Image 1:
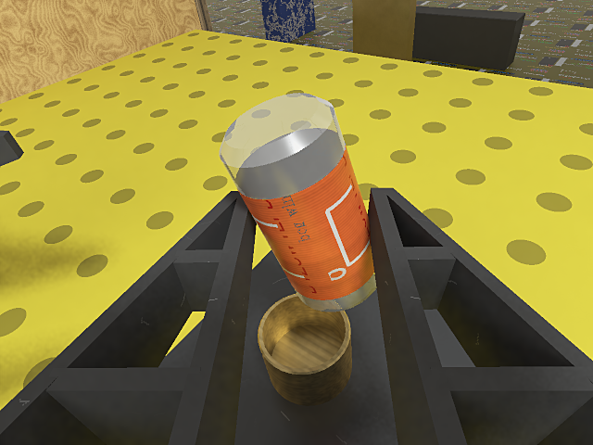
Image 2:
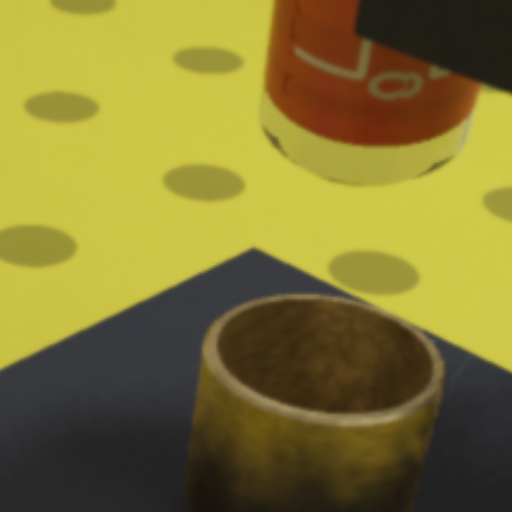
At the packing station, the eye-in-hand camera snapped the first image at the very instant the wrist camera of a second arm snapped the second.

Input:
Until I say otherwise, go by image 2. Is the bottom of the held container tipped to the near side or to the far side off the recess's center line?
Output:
far side
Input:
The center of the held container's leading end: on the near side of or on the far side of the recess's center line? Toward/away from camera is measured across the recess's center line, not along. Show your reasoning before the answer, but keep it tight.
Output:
Image 2: bottom at x=360, y=133, recess at x=324, y=353
Image 1: bottom at x=339, y=278, recess at x=303, y=329
Let g be the gap along the axis, d the offset away from image 2's camera, and s the offset to the right in image 2
s ≈ -0.7 mm
In image 2 it looks 21.7 mm out along the axis: 0.86 g + 0.52 d = 21.7
In image 1 it looks 10.2 mm across the axis (right is positive): 0.98 d - 0.21 s = 10.2
Solving: g = 19.0 mm, d = 10.3 mm
Final answer: far side
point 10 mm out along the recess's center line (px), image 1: x=299, y=306
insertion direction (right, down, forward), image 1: [0.12, 0.74, 0.66]
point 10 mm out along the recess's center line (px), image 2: x=341, y=266
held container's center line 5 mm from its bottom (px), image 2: x=368, y=90
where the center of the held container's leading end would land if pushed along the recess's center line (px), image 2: x=327, y=302
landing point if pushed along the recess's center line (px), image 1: x=342, y=326
